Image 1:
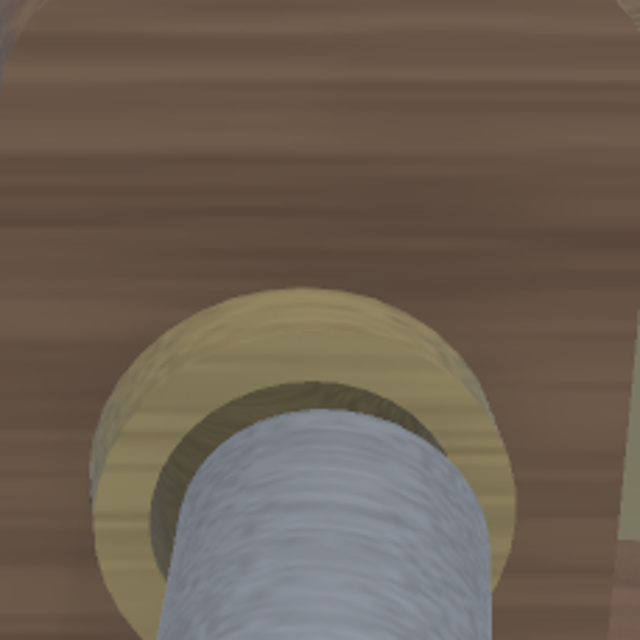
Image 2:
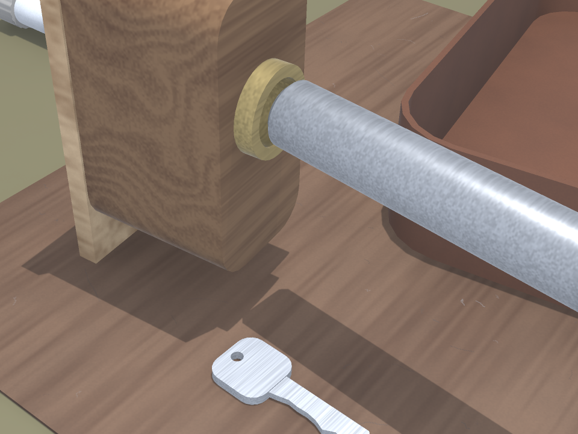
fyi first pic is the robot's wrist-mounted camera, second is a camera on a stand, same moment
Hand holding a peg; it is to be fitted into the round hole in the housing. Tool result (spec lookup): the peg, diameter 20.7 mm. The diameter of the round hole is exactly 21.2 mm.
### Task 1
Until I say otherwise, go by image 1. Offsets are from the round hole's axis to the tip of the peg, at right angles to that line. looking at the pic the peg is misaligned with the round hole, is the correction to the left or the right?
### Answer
to the left
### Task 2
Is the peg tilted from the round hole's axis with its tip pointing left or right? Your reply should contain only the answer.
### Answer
Right
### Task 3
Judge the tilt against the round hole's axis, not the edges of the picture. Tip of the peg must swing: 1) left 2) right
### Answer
1
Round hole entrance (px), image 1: (305, 519)
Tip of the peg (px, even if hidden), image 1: (333, 529)
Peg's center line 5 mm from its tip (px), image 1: (330, 572)
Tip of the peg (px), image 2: (287, 111)
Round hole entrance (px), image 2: (279, 113)
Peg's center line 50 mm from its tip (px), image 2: (429, 185)
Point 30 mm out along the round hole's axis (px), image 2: (371, 146)
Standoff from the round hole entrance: 1.6 mm
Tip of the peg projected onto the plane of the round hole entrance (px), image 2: (282, 109)
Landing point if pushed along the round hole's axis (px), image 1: (330, 515)
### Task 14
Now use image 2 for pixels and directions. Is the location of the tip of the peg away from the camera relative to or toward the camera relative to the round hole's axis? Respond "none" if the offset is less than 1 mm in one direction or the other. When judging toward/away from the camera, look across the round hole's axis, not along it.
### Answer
Away
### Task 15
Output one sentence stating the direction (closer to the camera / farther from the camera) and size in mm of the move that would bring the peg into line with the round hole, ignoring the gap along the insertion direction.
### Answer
Move it 1.2 mm closer to the camera.
